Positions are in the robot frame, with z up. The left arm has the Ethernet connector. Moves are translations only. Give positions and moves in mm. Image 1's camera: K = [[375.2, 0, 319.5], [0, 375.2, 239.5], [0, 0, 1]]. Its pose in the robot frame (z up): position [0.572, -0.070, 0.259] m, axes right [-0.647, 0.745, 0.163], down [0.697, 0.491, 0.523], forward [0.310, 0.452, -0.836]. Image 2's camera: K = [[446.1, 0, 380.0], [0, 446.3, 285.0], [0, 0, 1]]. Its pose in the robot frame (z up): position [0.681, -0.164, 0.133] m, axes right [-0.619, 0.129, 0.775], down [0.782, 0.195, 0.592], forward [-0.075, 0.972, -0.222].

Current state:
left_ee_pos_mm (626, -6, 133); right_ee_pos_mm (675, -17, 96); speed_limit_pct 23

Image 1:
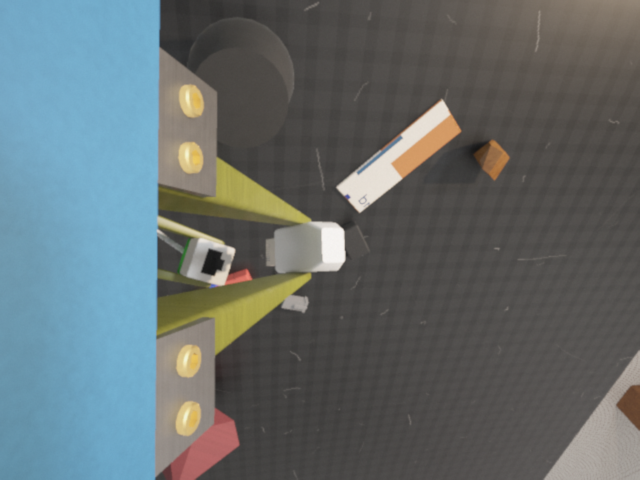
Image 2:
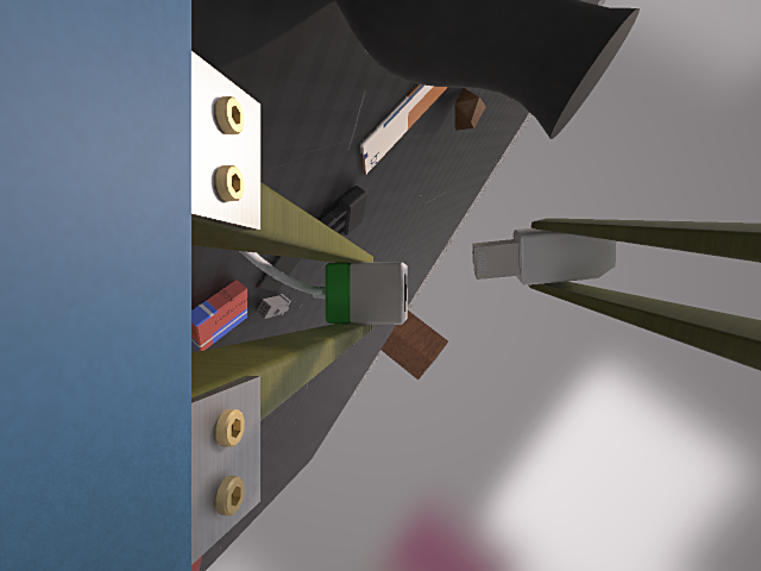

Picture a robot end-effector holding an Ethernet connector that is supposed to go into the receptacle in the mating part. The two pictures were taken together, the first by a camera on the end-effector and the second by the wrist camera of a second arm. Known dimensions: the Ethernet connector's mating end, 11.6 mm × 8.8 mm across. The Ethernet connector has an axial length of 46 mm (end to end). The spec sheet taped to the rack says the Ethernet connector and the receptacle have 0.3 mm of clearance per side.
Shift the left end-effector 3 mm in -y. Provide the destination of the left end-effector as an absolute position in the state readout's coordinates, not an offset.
(626, -9, 133)
